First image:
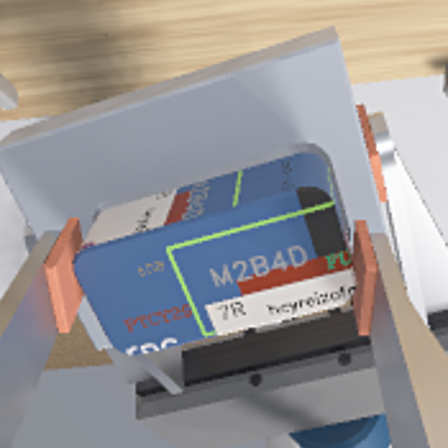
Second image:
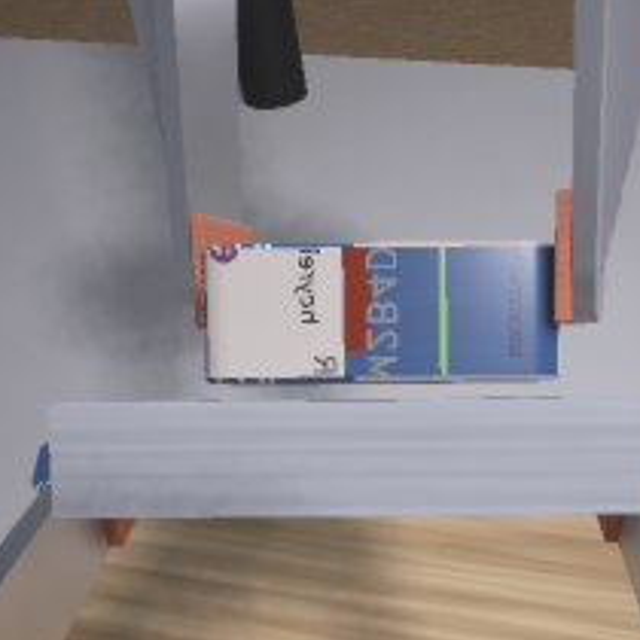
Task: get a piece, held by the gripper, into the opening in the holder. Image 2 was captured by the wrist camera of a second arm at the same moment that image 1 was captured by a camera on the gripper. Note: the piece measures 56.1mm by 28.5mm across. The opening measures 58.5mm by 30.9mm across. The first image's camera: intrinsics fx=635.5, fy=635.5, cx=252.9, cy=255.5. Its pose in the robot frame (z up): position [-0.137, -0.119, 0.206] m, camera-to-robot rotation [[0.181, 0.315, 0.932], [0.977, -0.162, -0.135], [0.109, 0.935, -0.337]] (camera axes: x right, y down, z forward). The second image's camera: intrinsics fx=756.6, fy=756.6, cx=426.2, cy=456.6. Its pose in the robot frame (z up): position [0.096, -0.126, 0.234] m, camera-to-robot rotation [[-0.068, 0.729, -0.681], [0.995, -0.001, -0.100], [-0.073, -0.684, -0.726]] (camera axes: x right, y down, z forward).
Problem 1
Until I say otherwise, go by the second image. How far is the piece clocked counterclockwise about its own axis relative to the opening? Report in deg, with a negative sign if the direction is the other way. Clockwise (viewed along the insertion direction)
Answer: 0
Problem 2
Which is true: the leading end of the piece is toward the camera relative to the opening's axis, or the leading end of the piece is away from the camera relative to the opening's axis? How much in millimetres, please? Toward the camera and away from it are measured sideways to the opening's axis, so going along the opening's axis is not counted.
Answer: 0.1 mm away
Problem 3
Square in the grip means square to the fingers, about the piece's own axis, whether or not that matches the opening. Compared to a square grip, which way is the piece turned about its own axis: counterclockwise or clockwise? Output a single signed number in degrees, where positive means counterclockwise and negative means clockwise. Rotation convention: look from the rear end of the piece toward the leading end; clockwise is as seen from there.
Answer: 18
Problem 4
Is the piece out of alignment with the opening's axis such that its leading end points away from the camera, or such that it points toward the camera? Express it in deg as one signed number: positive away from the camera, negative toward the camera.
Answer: 0
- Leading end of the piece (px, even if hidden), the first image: [222, 234]
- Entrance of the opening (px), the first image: [222, 229]
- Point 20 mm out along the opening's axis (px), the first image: [214, 271]
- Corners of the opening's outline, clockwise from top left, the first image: [84, 205], [324, 135], [356, 252], [135, 310]
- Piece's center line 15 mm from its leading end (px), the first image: [216, 265]
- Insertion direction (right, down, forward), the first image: [0.04, -0.48, 0.88]
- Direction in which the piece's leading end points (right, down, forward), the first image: [0.04, -0.48, 0.88]
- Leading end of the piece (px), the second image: [386, 382]
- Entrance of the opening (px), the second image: [384, 399]
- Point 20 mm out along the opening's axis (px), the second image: [382, 280]
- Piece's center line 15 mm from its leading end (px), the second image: [384, 293]
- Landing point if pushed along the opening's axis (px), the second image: [386, 399]
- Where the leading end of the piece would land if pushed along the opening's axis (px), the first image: [223, 228]
